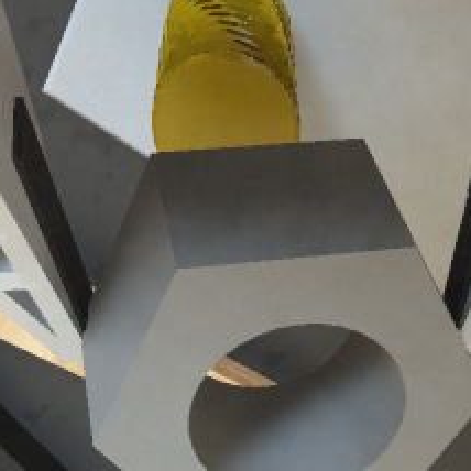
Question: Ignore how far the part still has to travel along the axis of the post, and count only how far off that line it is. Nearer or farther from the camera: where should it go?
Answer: farther
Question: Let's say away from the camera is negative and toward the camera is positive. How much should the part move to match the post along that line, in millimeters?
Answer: -1.0 mm
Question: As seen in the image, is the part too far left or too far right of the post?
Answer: Too far right
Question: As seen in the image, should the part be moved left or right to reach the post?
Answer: Left
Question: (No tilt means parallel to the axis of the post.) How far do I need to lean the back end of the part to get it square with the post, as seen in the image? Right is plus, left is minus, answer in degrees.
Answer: -10°
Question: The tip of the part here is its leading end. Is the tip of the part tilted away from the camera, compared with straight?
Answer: No
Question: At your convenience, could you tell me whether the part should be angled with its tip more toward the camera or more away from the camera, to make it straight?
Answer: Away
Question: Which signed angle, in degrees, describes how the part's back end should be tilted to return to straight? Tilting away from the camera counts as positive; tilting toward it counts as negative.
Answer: -4°
